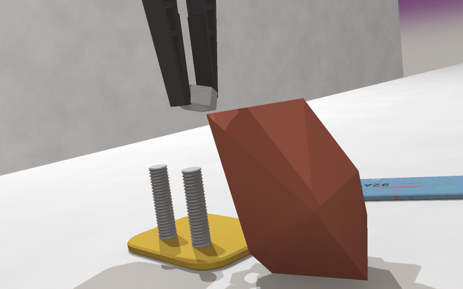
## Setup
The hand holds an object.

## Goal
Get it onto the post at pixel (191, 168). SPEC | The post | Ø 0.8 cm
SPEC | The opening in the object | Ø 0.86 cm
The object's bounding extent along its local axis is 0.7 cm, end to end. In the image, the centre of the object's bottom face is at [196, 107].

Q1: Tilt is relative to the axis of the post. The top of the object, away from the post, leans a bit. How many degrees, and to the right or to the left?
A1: 13° to the right
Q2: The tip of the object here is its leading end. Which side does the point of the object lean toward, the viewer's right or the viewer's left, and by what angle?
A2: The viewer's left, 13°
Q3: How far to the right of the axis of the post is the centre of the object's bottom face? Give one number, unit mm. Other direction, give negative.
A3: 5.1
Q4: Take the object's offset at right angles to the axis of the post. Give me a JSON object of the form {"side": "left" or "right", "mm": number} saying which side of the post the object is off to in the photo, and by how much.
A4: {"side": "right", "mm": 5.1}
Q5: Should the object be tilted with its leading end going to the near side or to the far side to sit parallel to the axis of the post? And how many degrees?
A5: far side, 17°
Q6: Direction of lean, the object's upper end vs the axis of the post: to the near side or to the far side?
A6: far side
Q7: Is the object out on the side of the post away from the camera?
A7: No
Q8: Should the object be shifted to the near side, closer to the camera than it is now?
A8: No
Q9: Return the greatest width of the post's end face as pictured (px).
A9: 20 px
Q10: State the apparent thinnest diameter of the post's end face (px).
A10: 4 px
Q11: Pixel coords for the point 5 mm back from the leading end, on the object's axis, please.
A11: [197, 94]
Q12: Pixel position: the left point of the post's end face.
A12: [181, 170]
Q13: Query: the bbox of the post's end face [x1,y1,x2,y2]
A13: [181, 166, 201, 171]
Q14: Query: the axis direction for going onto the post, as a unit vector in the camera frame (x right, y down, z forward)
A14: [0.12, 0.98, 0.15]
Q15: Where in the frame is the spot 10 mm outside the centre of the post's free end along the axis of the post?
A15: [187, 143]
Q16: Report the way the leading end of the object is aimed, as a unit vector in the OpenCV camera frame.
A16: [-0.08, 0.98, -0.15]
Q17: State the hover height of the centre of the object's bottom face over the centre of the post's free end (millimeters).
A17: 23.8 mm
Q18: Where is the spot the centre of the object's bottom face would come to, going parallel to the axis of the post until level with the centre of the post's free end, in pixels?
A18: [205, 170]
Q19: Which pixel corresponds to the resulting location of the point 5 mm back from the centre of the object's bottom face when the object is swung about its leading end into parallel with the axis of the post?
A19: [194, 94]
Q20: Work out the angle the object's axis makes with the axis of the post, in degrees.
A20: 21°
